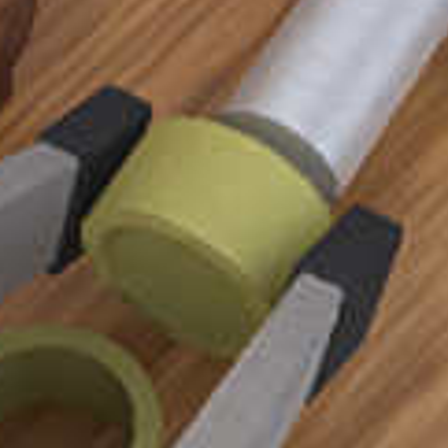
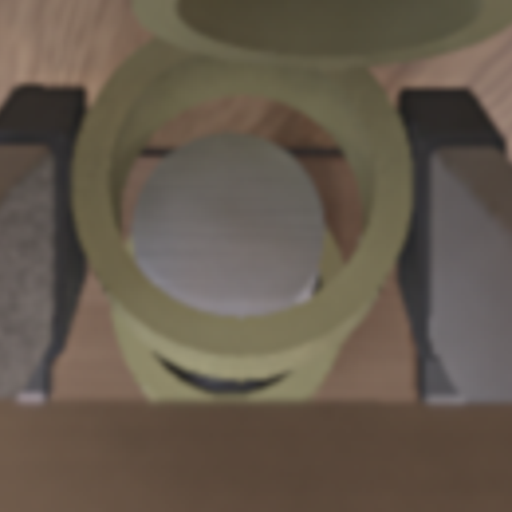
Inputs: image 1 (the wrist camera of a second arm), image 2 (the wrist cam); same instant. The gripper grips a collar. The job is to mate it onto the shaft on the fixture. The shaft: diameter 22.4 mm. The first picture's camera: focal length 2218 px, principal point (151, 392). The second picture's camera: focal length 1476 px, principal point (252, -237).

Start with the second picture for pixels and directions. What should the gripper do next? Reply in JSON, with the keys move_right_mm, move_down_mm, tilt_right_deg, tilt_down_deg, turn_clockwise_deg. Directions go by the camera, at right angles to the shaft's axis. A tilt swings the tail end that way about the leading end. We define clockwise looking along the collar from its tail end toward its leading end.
{"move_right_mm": -1.6, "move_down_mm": 0.0, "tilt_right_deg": 0, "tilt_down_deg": 0, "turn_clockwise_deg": 0}
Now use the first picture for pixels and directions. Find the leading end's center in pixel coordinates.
(240, 195)
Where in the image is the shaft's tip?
(274, 162)
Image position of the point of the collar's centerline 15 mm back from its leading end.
(190, 268)
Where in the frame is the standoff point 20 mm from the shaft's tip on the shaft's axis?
(209, 258)
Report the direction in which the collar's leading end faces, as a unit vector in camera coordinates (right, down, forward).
[0.51, -0.77, 0.39]
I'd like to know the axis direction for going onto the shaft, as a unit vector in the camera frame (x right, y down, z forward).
[0.51, -0.77, 0.39]
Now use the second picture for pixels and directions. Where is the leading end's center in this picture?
(242, 213)
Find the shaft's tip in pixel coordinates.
(228, 228)
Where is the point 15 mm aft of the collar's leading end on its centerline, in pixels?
(242, 183)
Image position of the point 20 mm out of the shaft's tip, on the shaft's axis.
(227, 189)
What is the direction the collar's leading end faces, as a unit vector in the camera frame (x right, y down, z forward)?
[-0.01, 0.48, 0.88]
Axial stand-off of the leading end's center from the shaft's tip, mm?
7.9 mm
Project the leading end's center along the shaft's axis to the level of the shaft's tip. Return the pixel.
(242, 228)
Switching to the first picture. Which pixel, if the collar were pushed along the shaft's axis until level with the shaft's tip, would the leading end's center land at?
(265, 157)
